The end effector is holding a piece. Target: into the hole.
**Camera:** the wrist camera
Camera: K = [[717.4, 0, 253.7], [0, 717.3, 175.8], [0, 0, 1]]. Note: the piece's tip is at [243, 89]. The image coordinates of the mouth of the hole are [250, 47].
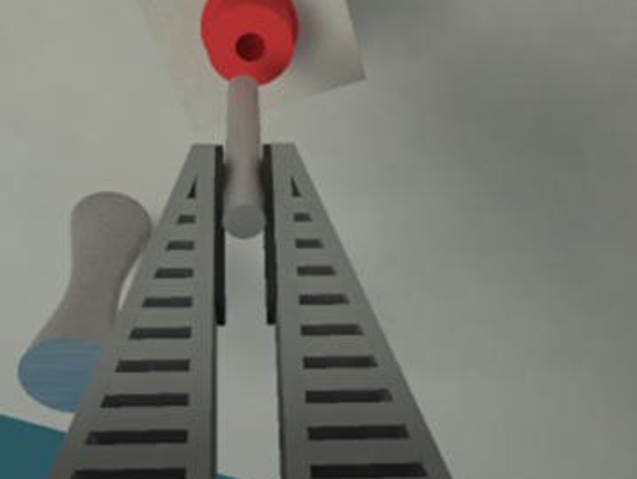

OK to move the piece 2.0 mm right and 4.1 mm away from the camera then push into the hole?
Not yet. That move goes the wrong way. Shift the piece 2.0 mm right and 4.1 mm towards the camera. Then slide it straight in.
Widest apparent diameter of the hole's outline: 31 px
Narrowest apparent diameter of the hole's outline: 29 px
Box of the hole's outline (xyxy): [235, 32, 265, 61]
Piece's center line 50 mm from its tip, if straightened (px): [245, 214]
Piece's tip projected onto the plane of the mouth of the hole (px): [242, 63]
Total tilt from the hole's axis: 0 degrees
